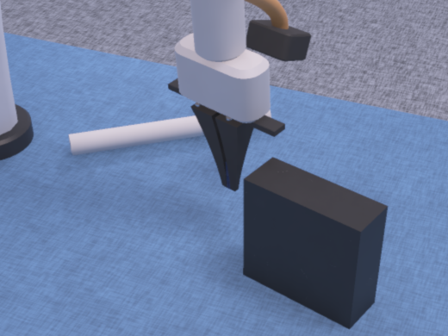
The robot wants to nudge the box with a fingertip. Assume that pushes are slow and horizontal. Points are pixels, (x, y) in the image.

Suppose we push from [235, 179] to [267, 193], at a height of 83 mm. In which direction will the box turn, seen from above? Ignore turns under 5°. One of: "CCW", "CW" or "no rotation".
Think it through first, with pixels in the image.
In the image, it goes mostly right.
The center of mass is at [310, 242]. Projected to the push's height, it's at [313, 209].
The push's line passes through the center of mass.
Pushing right, through the center of mass, slides it with almost no turn.
Answer: no rotation
